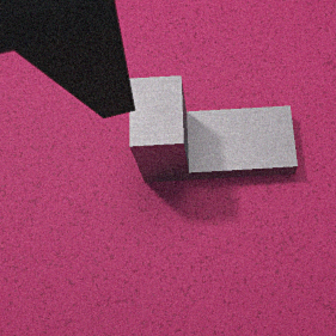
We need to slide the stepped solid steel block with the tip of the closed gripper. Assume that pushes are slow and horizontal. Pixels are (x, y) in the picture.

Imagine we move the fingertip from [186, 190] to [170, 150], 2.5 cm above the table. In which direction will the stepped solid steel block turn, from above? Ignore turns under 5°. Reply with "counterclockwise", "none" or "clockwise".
clockwise
